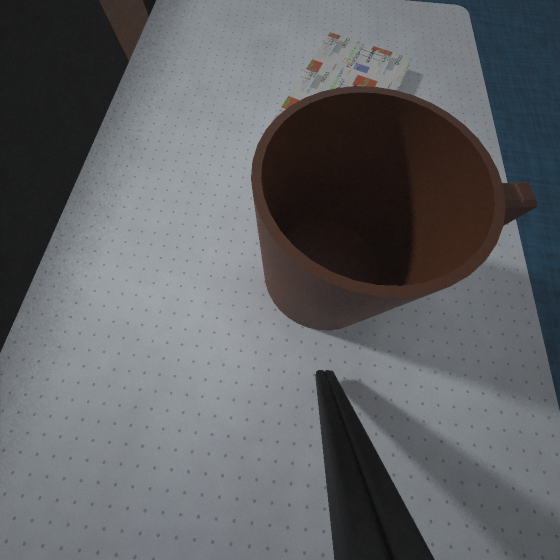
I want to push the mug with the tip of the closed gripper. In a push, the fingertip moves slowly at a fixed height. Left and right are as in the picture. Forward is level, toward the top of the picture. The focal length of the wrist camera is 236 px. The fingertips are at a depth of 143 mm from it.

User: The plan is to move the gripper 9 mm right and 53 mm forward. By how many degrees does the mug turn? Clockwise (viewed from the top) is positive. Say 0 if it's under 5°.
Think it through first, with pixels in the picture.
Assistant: The push goes from [324, 373] to [333, 289].
In the picture, it goes mostly up.
The center of mass is at [346, 246]. Projected to the push's height, it's at [334, 264].
The push's line passes through the center of mass.
Pushing up, through the center of mass, slides it with almost no turn.
Answer: 0

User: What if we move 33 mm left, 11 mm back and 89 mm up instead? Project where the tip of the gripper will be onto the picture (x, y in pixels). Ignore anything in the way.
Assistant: [260, 453]

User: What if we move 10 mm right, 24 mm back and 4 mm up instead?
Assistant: [346, 420]

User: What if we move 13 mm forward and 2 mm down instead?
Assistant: [322, 350]
